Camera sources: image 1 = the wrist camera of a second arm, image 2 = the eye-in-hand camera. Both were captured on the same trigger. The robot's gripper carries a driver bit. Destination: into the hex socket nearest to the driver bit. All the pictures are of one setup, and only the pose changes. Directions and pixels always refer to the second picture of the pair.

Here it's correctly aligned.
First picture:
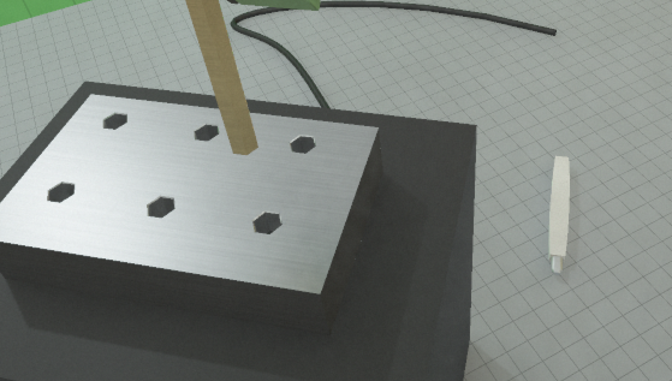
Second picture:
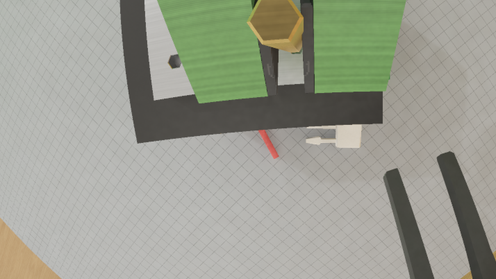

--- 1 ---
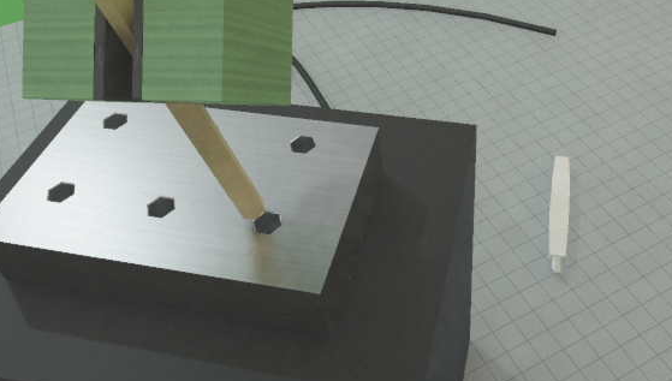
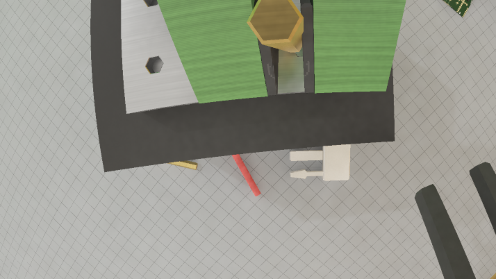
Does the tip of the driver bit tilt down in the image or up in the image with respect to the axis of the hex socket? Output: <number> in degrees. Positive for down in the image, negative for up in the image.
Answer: -7.9
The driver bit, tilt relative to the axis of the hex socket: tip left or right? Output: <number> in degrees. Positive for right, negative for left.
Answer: 6.8
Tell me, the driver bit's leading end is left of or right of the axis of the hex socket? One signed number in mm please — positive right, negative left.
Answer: -2.7
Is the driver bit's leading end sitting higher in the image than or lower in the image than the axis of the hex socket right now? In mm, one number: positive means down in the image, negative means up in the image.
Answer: -0.5
